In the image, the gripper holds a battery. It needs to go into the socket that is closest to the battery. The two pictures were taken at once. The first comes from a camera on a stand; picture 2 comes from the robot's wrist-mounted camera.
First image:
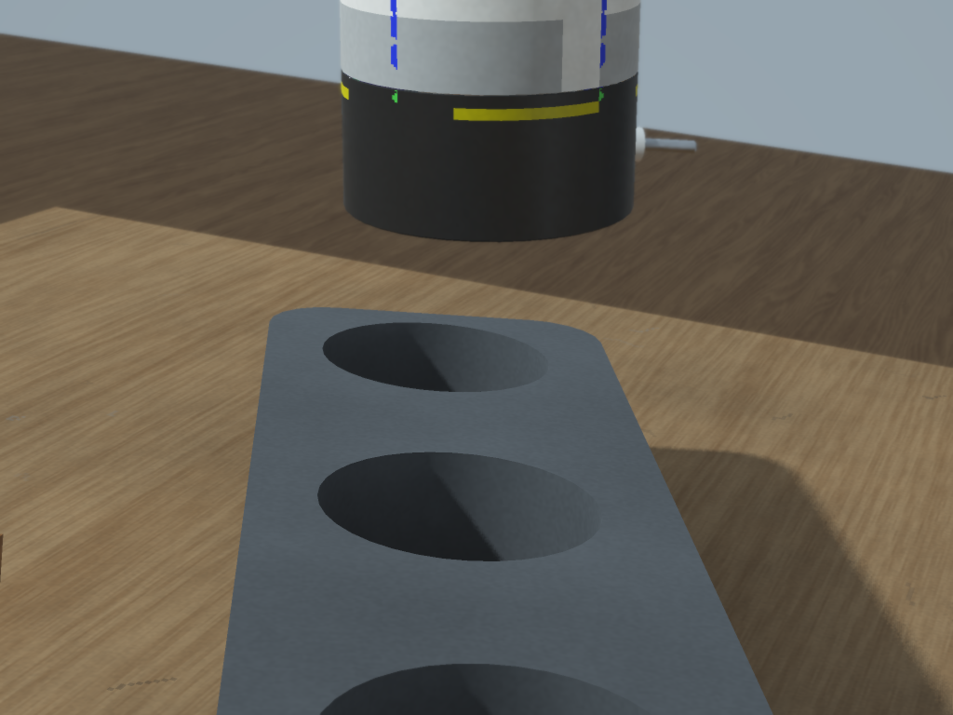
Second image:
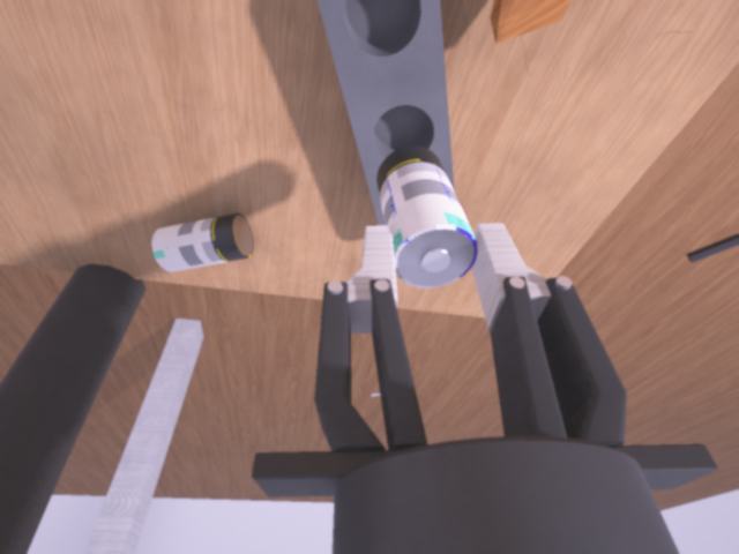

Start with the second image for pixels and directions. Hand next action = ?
Swing the battery's tail end 5 degrees to the left, pivoting on its leading end. Shift the battery 3 mm nearer to the camera. Then push it straight in.
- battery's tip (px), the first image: (488, 205)
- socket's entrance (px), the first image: (460, 502)
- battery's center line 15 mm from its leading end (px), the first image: (489, 74)
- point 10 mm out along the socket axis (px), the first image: (467, 423)
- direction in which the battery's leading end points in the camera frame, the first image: [0.00, 0.94, 0.33]
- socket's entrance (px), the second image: (403, 135)
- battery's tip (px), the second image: (409, 176)
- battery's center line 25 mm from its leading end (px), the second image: (418, 205)
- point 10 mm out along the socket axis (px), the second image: (405, 144)
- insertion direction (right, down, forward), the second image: [-0.01, -0.74, 0.67]
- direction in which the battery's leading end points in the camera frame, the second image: [-0.09, -0.71, 0.70]
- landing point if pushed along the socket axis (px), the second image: (403, 141)
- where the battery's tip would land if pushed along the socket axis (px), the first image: (462, 492)
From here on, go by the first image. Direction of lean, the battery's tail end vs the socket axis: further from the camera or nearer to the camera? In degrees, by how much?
2 degrees nearer
